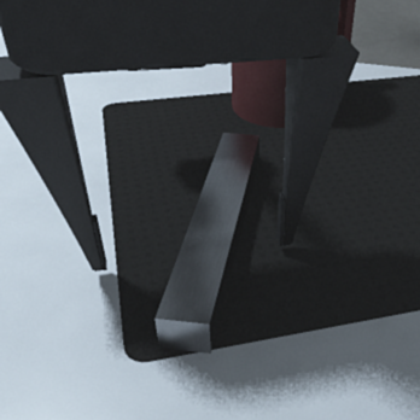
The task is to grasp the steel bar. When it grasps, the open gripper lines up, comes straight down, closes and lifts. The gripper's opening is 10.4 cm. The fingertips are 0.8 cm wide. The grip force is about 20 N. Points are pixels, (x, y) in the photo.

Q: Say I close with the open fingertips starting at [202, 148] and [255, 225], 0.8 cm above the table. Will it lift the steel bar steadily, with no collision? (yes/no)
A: no
